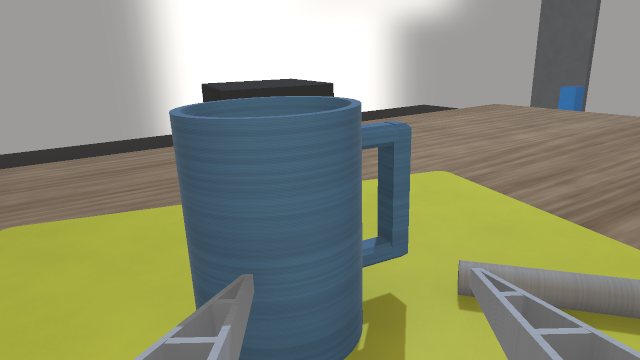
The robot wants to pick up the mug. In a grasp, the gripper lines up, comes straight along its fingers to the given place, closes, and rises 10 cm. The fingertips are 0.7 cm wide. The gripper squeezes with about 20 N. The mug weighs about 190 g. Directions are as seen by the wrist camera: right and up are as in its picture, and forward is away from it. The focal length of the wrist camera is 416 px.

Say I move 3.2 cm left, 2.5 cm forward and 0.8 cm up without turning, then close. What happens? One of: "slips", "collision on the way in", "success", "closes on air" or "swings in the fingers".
success

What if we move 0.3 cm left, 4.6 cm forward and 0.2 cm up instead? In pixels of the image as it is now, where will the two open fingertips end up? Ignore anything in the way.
[262, 251] and [423, 246]

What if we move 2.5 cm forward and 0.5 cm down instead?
[264, 279] and [446, 274]

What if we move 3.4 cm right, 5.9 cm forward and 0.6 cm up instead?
[346, 239] and [496, 234]
